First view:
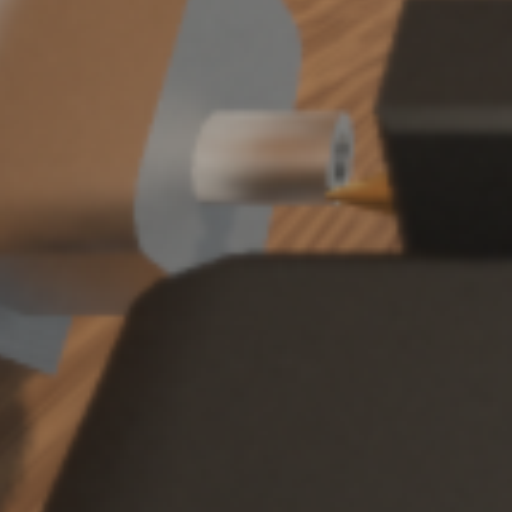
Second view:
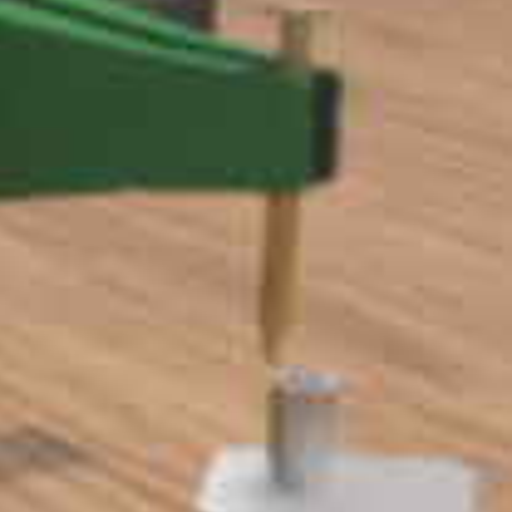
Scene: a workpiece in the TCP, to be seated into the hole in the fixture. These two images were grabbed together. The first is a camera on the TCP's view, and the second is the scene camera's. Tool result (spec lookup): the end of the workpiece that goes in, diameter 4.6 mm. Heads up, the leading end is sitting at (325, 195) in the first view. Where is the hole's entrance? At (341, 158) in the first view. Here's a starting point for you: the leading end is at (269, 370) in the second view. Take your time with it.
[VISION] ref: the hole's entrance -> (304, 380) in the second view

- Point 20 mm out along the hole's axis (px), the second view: (312, 234)
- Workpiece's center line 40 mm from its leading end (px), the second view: (293, 76)
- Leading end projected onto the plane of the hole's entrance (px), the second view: (269, 371)
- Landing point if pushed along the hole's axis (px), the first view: (323, 195)
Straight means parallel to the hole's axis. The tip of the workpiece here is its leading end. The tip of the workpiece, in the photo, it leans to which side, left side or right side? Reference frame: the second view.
left
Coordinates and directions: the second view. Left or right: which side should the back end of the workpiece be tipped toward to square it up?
Left
